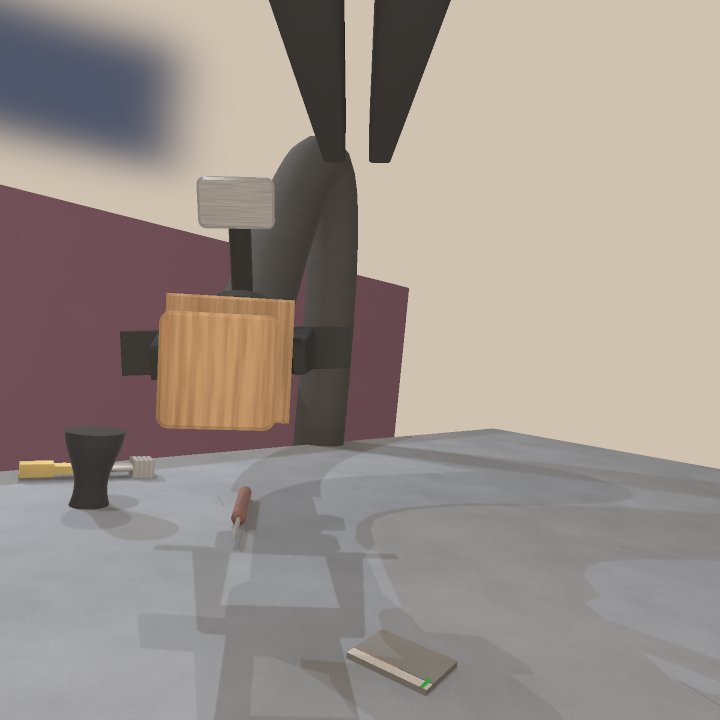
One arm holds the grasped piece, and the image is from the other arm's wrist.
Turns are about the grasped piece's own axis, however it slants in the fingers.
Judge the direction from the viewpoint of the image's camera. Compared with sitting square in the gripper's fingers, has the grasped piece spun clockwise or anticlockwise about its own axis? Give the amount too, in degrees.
clockwise, 4°
